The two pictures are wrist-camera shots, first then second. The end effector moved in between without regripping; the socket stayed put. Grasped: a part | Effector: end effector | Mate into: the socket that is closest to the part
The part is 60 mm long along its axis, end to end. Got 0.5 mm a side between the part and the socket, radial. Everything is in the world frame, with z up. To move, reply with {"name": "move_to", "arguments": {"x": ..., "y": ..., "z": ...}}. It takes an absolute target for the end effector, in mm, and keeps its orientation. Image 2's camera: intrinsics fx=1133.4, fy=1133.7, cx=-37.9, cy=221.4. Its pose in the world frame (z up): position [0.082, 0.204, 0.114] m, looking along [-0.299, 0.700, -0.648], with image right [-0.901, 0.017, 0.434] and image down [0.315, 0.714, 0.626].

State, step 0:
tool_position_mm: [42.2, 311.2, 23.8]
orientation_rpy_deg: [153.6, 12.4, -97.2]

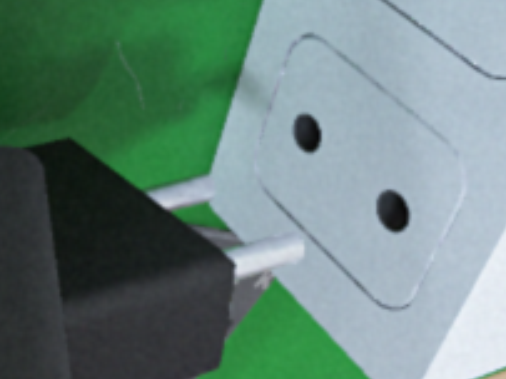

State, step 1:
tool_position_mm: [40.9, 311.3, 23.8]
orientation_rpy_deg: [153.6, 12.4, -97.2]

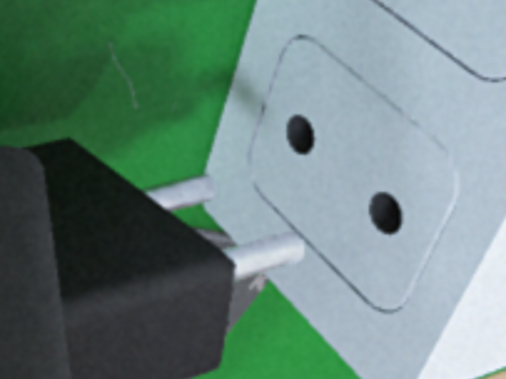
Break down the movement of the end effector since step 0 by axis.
[-1.3, 0.1, 0.0]
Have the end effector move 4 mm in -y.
{"name": "move_to", "arguments": {"x": 40.9, "y": 307.3, "z": 23.8}}
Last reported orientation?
[153.6, 12.4, -97.2]
